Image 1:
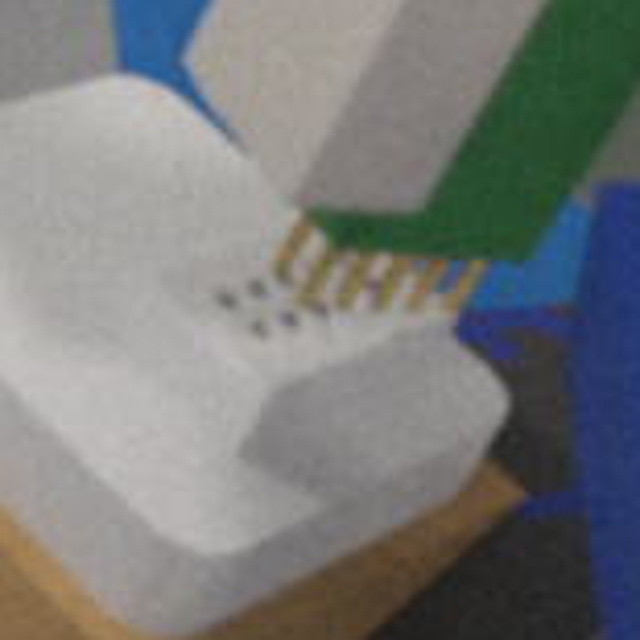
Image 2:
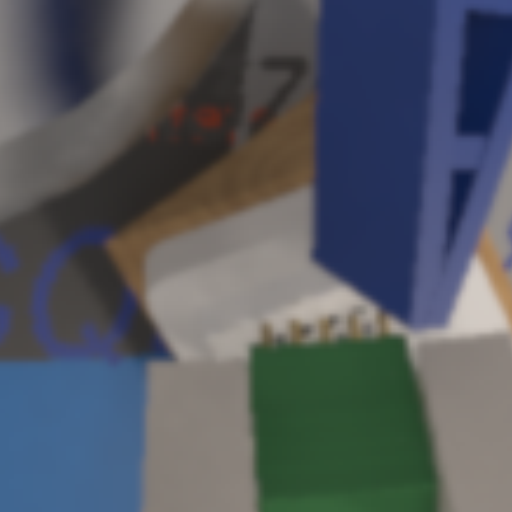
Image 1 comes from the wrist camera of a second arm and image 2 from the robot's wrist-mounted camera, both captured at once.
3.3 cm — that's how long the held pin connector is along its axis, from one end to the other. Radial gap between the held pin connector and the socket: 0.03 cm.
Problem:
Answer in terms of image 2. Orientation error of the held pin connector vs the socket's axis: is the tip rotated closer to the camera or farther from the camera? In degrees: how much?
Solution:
closer, 1°
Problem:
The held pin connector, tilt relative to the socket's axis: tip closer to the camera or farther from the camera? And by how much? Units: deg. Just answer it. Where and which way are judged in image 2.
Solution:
closer, 1°
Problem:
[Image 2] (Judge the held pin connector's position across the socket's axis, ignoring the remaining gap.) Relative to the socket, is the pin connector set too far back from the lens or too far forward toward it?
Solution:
Too far forward toward the lens, 5.8 mm.
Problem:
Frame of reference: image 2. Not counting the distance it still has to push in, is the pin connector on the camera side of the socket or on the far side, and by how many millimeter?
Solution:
On the camera side, 5.8 mm.
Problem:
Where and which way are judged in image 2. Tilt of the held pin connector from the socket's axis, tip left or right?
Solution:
right
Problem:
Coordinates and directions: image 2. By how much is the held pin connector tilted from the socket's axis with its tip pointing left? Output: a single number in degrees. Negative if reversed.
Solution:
-5
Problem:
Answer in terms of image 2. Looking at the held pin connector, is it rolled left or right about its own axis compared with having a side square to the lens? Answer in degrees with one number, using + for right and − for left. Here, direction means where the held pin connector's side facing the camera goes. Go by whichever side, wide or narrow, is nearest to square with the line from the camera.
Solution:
3
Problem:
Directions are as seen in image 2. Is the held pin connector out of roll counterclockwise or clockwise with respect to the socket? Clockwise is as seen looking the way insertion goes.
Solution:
clockwise
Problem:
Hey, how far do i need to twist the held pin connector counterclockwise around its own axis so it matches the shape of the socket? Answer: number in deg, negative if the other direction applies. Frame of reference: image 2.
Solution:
19
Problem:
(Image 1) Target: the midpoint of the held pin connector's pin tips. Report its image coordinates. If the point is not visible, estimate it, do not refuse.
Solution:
(363, 291)
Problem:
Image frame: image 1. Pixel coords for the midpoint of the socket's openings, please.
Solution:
(304, 292)
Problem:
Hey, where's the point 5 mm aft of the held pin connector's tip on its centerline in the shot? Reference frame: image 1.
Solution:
(395, 238)
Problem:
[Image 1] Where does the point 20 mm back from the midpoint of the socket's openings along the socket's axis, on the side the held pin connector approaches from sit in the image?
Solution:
(416, 80)
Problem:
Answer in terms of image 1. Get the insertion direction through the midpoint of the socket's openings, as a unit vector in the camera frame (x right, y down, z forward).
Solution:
[-0.37, 0.75, 0.56]
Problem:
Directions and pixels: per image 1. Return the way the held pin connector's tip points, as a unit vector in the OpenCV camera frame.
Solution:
[-0.42, 0.76, 0.49]
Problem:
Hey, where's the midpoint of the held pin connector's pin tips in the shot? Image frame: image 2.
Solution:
(323, 330)
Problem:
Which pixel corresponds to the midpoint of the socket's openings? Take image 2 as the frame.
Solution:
(311, 339)
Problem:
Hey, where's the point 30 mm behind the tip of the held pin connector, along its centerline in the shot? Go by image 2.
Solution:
(346, 500)
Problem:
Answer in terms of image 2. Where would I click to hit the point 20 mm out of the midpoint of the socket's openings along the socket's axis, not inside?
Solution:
(337, 439)
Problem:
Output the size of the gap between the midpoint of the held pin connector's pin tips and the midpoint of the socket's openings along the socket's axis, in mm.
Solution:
5.5 mm
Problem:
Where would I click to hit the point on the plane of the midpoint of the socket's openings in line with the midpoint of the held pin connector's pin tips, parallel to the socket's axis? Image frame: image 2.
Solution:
(316, 304)
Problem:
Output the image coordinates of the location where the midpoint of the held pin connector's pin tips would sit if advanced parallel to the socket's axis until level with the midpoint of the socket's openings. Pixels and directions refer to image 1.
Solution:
(333, 347)
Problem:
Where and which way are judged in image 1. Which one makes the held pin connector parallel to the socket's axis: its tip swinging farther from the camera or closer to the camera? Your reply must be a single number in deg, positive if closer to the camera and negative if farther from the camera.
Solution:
-4
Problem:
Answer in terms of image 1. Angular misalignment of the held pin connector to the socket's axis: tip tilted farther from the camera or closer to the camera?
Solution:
closer
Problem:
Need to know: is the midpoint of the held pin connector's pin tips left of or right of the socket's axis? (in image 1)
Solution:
right
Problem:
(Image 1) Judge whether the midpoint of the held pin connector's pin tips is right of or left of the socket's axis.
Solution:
right
